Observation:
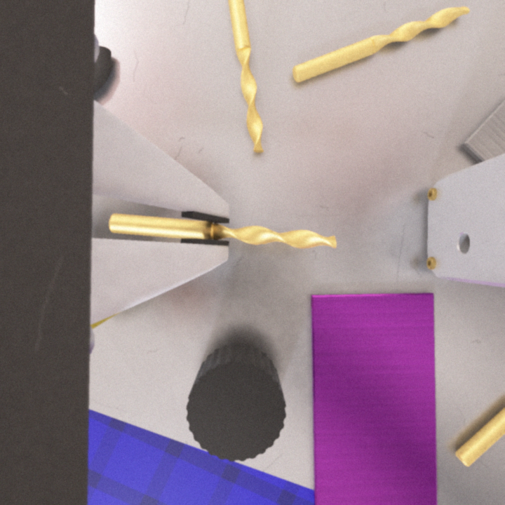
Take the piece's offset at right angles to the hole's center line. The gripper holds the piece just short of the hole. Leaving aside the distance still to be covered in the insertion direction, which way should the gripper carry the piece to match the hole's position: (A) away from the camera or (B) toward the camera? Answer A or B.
A
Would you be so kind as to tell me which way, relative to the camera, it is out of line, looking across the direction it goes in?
Toward the camera
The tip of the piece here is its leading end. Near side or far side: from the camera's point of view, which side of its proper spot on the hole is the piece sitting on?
Near side
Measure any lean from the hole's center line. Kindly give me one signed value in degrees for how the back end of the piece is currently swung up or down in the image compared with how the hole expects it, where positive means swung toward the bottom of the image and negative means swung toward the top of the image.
-4.0°
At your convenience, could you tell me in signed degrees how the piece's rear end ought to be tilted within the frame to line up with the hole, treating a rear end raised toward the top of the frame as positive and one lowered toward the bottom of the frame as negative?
-4.0°
